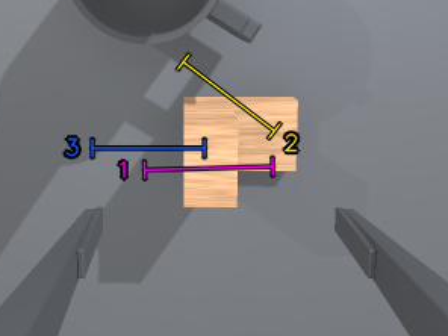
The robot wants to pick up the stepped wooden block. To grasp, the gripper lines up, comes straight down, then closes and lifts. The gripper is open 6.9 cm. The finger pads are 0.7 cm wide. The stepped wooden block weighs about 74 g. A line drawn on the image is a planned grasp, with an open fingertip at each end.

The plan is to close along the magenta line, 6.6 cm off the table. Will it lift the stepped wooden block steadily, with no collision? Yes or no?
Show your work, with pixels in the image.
Open fingertips: (144, 170) and (272, 166)
Way in: clear.
The fingers overlap it by 0.5 cm from their tips.
Width at the pads: 2.8 cm
Once gripped, the pads press on it head-on.
Weight: about 74 g
Center of mass: (220, 142), 1.1 cm horizontally from the middle of where it's gripped
The pads can hold that.
Answer: Yes
